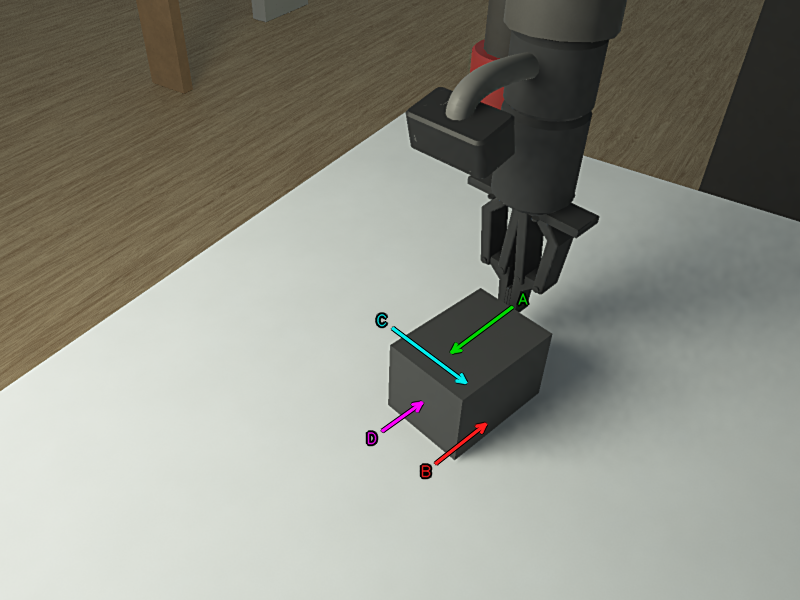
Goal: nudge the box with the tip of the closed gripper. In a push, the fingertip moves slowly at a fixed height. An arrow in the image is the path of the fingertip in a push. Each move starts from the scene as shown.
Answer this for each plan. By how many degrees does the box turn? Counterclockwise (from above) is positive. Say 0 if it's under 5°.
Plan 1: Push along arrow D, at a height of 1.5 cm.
0
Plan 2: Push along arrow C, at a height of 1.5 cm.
0
